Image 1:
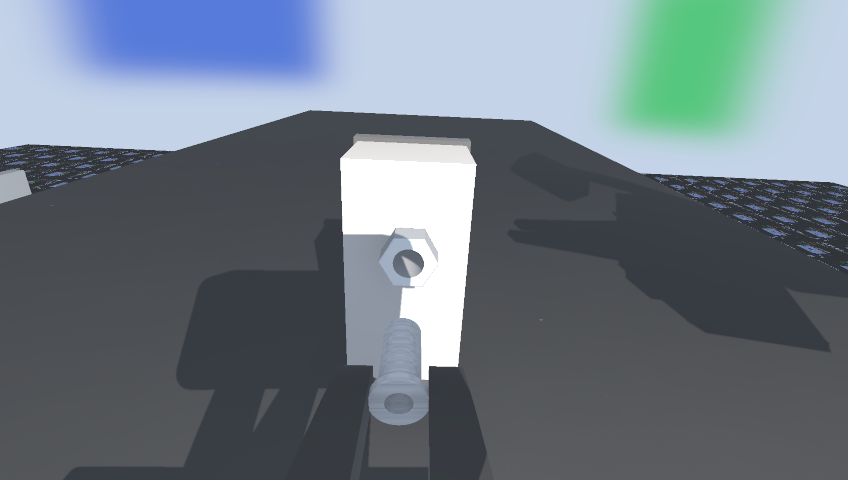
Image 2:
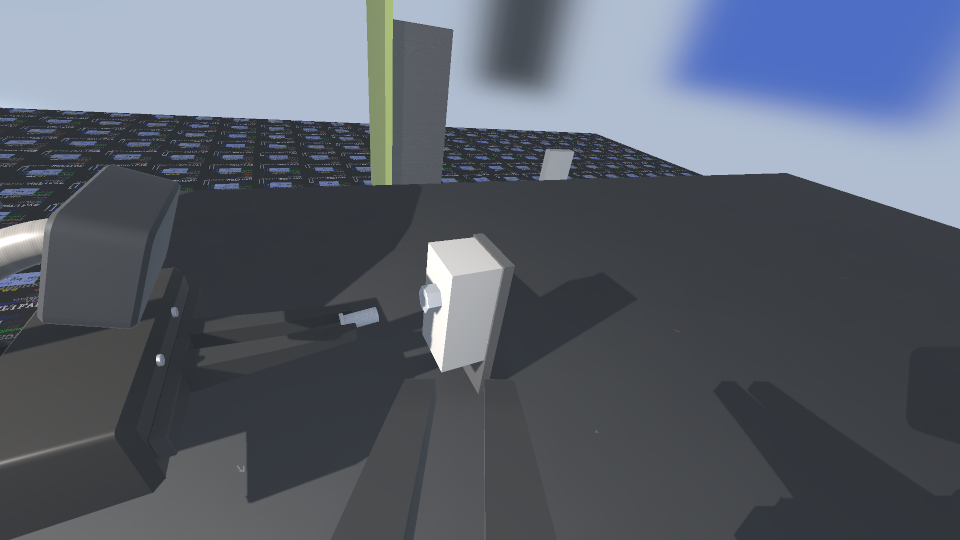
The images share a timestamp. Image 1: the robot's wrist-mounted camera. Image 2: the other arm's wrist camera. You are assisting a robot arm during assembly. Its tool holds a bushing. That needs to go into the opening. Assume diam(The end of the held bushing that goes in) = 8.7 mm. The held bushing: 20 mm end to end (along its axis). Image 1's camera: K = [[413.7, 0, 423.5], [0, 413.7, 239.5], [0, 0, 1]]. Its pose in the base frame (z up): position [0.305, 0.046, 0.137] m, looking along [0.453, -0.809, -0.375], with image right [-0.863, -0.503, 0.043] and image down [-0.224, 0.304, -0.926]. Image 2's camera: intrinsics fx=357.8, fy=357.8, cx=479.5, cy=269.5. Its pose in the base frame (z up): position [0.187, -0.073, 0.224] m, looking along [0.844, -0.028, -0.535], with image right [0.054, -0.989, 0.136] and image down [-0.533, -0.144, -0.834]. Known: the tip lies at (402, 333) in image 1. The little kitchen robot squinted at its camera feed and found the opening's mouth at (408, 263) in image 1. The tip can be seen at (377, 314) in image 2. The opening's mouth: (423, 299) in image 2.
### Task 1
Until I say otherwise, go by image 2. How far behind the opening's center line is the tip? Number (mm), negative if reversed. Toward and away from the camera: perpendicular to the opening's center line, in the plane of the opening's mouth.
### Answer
2.9
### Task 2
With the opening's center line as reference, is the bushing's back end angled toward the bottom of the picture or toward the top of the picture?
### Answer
down
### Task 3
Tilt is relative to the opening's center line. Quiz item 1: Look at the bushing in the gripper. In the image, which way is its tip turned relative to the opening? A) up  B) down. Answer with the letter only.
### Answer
A
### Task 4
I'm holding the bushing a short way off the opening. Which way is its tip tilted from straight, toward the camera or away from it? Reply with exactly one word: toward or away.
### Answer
toward
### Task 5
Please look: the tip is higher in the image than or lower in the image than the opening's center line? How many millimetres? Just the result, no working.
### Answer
3.3 mm lower
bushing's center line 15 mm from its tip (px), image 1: (399, 382)
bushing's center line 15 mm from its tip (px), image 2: (350, 321)
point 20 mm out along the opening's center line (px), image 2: (390, 305)
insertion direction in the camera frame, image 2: [0.89, -0.14, 0.44]
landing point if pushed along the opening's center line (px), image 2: (422, 305)
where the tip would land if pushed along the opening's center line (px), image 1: (407, 277)
